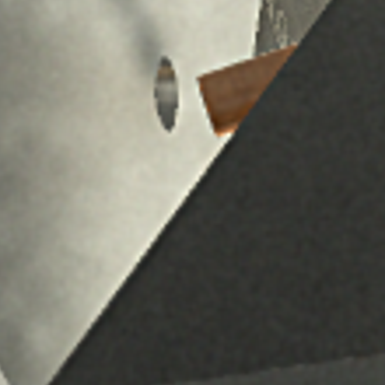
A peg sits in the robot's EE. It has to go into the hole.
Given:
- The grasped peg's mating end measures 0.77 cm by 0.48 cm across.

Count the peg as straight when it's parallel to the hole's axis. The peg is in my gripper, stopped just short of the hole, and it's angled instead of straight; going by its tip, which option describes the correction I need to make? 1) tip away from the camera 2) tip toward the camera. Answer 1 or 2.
1
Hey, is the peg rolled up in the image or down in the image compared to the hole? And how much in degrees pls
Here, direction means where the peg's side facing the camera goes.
0°
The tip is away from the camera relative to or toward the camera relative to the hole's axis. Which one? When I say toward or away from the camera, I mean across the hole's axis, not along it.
away
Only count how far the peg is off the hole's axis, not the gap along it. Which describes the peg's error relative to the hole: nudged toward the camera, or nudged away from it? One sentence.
It's nudged away from the camera.
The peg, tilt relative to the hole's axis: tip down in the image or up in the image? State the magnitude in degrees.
down, 9°
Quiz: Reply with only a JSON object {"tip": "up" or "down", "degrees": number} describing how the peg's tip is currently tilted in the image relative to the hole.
{"tip": "down", "degrees": 9}
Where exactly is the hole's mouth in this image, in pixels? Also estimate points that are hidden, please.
(167, 94)
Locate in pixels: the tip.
(205, 107)
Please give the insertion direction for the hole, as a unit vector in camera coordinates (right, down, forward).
[-0.98, 0.17, 0.13]
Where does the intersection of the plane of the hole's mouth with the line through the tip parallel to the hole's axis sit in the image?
(178, 111)
